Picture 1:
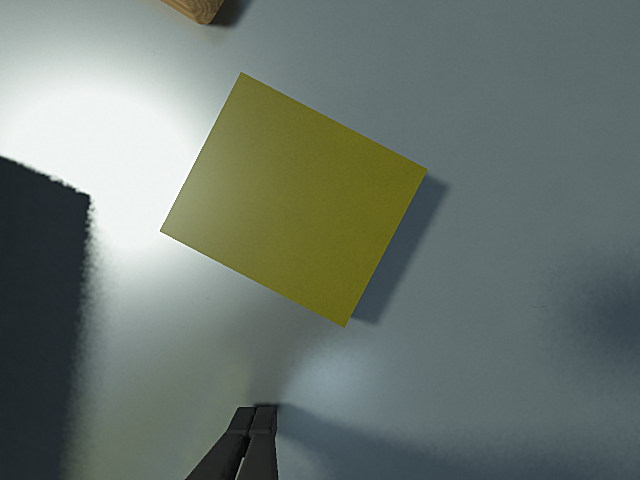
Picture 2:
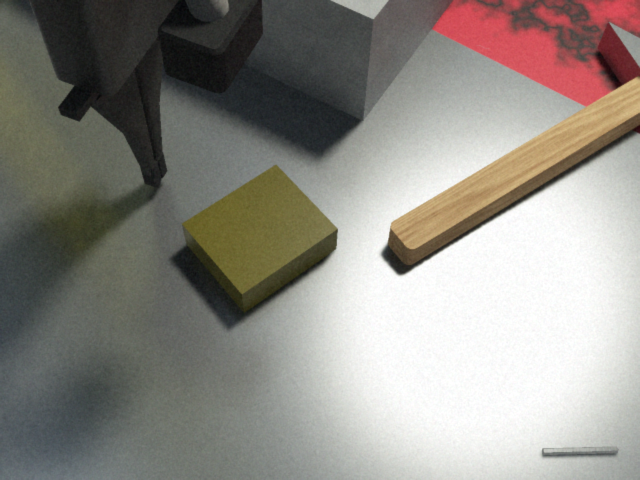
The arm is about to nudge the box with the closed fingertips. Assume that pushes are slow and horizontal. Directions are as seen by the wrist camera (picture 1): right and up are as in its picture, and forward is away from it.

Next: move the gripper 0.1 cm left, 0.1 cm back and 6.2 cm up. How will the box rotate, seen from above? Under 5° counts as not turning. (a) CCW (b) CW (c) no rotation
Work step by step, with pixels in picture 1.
The push goes from [257, 418] to [254, 226].
In picture 1, it goes mostly up.
The center of mass is at [295, 202].
The push's line passes left of the center of mass.
Pushing up, left of the center of mass, turns it clockwise.
Answer: b

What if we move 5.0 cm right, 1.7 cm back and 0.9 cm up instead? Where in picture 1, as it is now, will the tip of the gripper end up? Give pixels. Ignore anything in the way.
[425, 412]
